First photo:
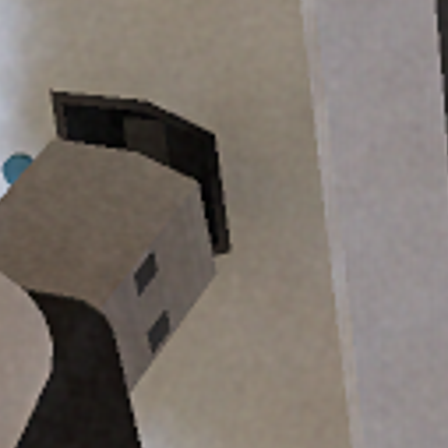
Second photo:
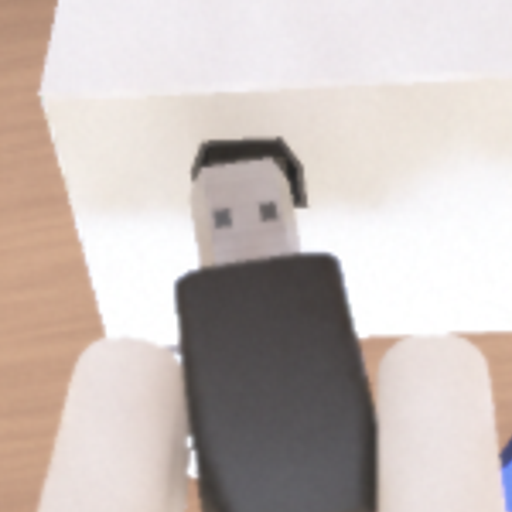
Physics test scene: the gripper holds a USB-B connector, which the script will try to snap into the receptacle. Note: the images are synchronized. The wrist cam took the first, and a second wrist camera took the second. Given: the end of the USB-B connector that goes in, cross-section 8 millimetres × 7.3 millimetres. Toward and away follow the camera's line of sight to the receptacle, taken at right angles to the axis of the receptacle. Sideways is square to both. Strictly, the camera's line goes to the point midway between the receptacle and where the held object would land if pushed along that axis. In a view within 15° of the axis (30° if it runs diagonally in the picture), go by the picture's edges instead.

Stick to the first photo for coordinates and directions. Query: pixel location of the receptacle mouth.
(143, 184)
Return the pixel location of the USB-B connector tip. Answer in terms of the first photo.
(140, 213)
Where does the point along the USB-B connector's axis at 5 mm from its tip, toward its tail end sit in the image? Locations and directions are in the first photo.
(87, 279)
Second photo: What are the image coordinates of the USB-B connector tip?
(238, 191)
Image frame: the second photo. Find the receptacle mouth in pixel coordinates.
(247, 175)
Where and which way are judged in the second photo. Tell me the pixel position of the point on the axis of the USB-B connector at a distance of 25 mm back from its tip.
(285, 459)
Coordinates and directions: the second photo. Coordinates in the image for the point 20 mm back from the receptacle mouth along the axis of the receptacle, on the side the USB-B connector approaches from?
(235, 376)
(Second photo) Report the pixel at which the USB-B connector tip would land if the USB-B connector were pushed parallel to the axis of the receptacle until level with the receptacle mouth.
(240, 161)
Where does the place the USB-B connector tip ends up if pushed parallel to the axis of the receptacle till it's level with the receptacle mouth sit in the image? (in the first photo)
(174, 181)
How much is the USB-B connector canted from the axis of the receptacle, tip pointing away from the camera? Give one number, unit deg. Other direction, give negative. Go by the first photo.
-8
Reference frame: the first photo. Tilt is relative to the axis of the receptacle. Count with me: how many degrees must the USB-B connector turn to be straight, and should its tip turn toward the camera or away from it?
8 degrees, away from the camera.
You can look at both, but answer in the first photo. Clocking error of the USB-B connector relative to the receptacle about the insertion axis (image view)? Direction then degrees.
CW 3 deg
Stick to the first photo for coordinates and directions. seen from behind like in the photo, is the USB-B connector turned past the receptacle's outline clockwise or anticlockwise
clockwise
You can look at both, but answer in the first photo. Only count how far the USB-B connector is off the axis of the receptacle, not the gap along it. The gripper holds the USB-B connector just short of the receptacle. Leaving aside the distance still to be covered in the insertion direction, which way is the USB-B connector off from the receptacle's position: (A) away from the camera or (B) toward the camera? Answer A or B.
B
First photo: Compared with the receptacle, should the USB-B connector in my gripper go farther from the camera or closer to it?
It should go farther from the camera.
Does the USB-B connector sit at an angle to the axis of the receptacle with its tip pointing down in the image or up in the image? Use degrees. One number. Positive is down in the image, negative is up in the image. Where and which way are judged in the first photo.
-7
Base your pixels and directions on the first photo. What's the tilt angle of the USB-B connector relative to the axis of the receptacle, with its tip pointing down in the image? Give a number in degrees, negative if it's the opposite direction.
-7
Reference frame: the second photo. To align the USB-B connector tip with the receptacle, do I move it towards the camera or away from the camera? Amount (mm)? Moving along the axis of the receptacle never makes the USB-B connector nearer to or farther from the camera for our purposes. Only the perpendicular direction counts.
Away, 1.7 mm
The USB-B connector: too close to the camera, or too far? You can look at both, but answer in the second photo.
Too close
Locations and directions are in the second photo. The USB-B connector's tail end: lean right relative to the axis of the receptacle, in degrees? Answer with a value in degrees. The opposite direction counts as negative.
10
